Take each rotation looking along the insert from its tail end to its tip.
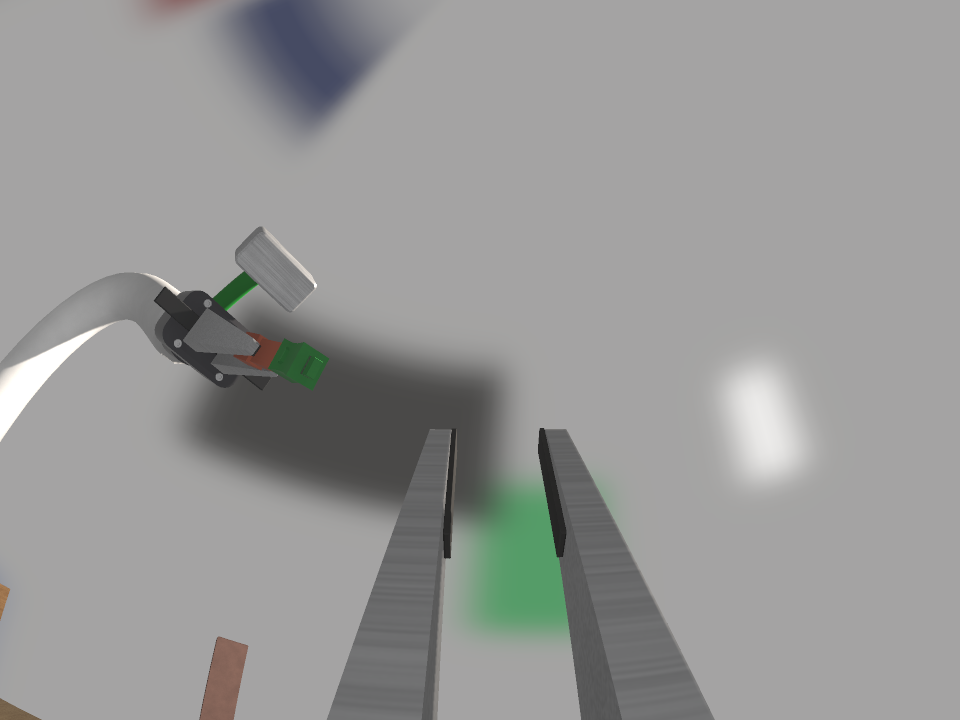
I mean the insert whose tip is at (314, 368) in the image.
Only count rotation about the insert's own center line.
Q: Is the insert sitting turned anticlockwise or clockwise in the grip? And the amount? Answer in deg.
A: 8° clockwise
